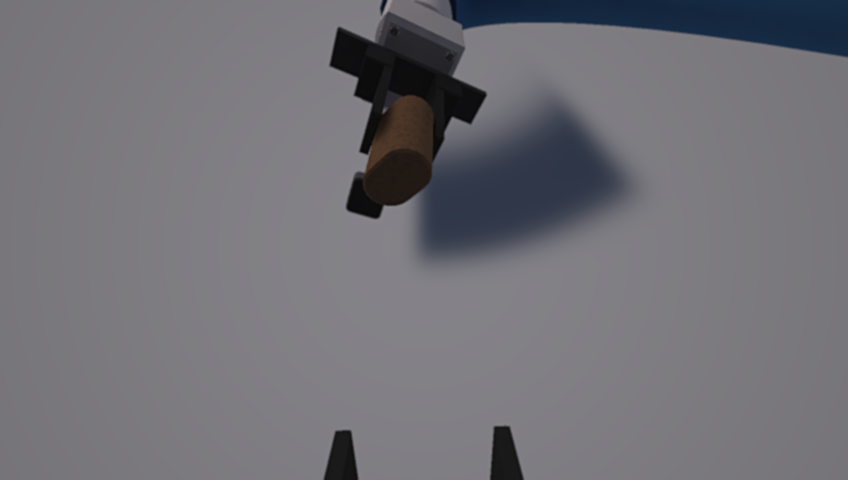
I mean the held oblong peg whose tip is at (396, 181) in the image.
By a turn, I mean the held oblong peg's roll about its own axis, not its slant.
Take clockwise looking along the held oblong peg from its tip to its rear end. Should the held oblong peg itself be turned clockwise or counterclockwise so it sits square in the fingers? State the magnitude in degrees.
counterclockwise, 22.9°
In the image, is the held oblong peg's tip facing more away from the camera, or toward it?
toward
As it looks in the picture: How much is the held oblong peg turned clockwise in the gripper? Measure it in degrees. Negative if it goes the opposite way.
+22.9
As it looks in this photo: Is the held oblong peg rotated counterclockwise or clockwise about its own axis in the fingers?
clockwise
